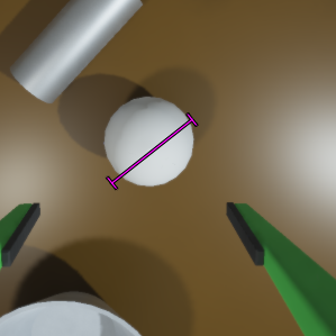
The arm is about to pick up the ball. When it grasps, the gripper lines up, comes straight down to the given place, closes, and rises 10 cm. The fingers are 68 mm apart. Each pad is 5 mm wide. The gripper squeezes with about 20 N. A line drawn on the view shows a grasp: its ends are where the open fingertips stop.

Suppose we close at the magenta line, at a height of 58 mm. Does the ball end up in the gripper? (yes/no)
no
